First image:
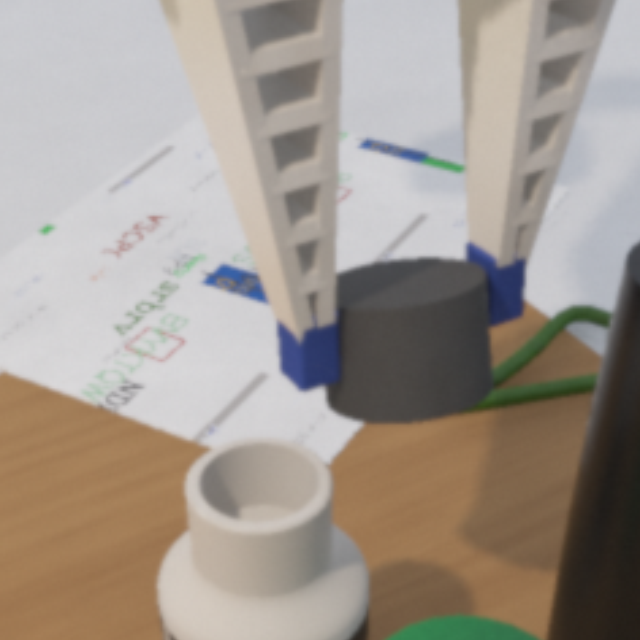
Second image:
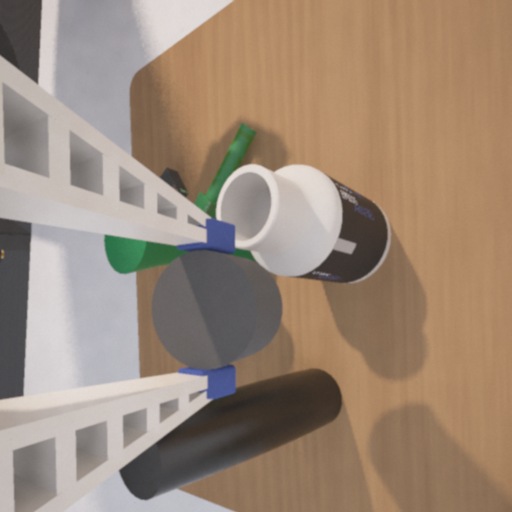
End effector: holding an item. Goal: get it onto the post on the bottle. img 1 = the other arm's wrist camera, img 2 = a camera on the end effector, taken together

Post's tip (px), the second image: [244, 207]
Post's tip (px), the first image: [259, 481]
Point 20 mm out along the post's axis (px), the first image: [255, 395]
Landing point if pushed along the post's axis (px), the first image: [407, 419]

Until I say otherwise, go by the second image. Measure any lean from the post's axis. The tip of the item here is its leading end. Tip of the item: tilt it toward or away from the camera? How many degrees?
Toward, 18°

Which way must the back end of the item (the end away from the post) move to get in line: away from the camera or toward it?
Away from the camera
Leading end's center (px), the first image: [409, 392]
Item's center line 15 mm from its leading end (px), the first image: [401, 317]
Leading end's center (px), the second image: [235, 307]
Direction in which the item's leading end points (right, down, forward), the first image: [0.14, 0.89, 0.43]
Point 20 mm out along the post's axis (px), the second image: [199, 192]
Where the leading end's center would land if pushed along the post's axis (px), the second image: [248, 307]

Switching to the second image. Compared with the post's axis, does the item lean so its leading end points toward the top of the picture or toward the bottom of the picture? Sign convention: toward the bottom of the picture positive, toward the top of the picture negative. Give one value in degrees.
+1
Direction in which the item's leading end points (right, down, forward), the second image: [0.35, -0.08, 0.93]

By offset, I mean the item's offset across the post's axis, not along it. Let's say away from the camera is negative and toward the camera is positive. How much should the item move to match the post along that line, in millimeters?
-9 mm

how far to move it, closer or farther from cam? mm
farther, 9 mm
